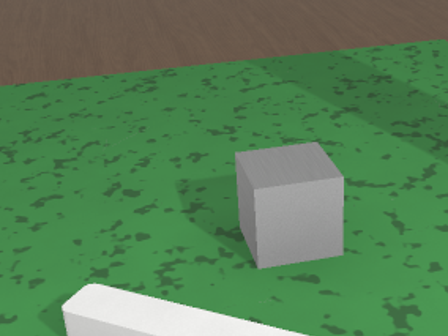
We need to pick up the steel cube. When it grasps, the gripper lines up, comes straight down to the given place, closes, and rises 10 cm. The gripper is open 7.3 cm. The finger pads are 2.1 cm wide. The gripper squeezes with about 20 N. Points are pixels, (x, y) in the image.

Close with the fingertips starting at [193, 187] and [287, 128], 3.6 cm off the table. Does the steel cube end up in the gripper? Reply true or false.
false
